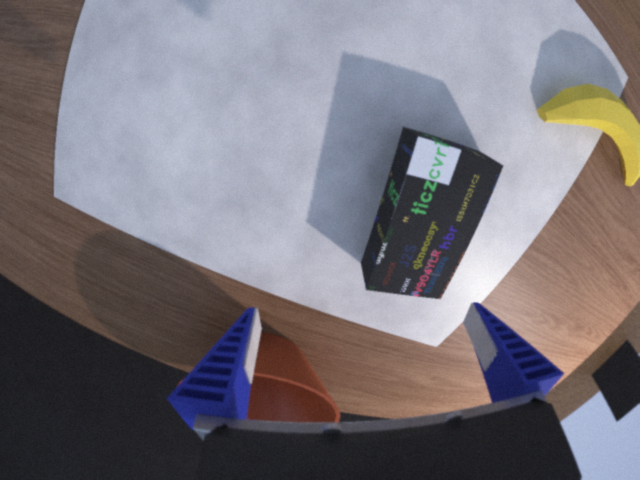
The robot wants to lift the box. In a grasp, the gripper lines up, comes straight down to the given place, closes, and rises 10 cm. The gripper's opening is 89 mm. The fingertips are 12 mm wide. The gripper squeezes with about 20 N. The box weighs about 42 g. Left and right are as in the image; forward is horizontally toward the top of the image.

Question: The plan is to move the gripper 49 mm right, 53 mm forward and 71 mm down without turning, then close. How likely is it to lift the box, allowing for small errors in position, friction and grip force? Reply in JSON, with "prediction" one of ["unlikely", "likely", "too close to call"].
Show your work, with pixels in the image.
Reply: Open fingertips: [365, 144] and [506, 156]
Their height above the table: 20 mm
Way in: clear.
The fingers overlap it by 10 mm from their tips.
Width at the pads: 57 mm
Once gripped, the pads press on it head-on.
Weight: about 42 g
Center of mass: [426, 219], 47 mm horizontally from the middle of where it's gripped
The pads can hold that.
Answer: {"prediction": "likely"}
